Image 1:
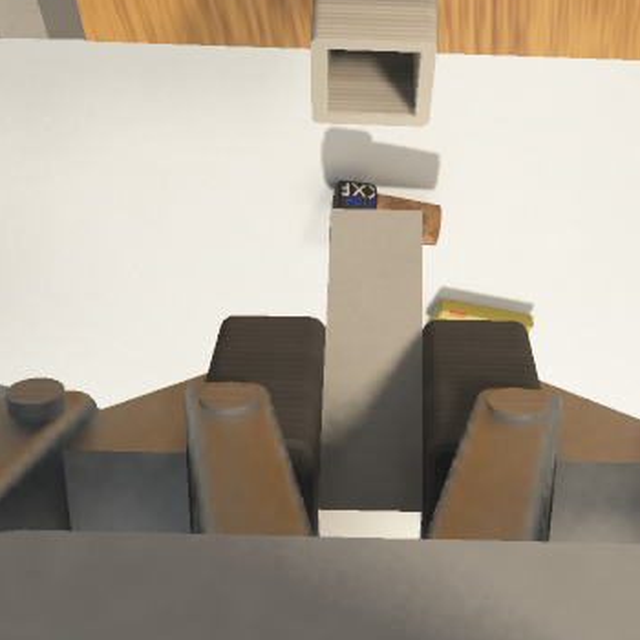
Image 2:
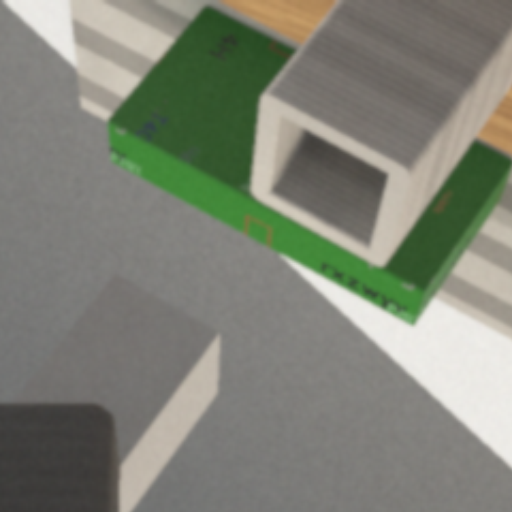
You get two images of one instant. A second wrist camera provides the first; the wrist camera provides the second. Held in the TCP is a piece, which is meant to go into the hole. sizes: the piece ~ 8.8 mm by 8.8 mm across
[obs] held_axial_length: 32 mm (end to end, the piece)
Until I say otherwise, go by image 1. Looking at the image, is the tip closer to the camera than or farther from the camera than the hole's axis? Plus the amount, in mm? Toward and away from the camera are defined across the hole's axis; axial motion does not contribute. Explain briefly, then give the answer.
Image 1: tip at (375, 236), hole at (372, 84)
Image 2: tip at (168, 335), hole at (325, 184)
Let g be the gap along the axis, d the offset away from image 1's camera, and s the offset to the right in image 1
s ≈ 0.8 mm
In image 1 it looks 14.7 mm out along the axis: 0.74 g + 0.68 d = 14.7
In image 2 it looks -2.6 mm across the axis (right is positive): -0.96 d + 0.29 s = -2.6
Solving: g = 17.2 mm, d = 2.9 mm
=> farther, 2.9 mm

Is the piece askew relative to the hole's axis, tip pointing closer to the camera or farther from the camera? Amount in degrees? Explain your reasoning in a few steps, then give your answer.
If it were straight, the piece would be seen about 54° from end-on
It's seen about 54° from end-on
Its rear end leans 54 - 54 = 0°
=> 0 degrees

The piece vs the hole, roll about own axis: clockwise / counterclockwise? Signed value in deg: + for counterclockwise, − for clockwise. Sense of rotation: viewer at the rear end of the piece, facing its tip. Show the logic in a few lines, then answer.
Across its tip, its midline runs from (331, 235) to (420, 237)
Matched to the hole, that would run from (331, 235) to (420, 238)
So it's rolled about 1° counterclockwise
=> 1

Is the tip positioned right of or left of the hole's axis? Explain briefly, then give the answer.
Tip at (375, 236), hole at (372, 84)
Gap along the axis ≈ 17.3 mm
Pushed straight in, it lands at (378, 103)
Its miss has a component of 7.3 px right
Scale that way ≈ 9.53 px/mm
Offset = 7.3 / 9.53 = 0.8 mm
=> right
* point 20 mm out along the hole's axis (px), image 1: (368, 241)
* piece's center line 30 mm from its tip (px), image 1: (369, 513)
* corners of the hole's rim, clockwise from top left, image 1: (327, 50), (419, 53), (413, 116), (327, 113)
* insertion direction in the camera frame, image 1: [0.03, -0.88, 0.47]
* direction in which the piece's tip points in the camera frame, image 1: [0.03, -0.88, 0.48]
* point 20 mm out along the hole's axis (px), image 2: (180, 377)
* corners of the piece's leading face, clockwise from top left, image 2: (115, 273), (220, 332), (217, 392), (121, 337)
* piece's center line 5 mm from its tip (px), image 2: (129, 385)
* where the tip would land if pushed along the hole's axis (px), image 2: (292, 173)

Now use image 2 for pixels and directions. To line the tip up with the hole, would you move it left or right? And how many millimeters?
right, 2.5 mm

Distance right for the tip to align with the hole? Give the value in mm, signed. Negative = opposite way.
2.5
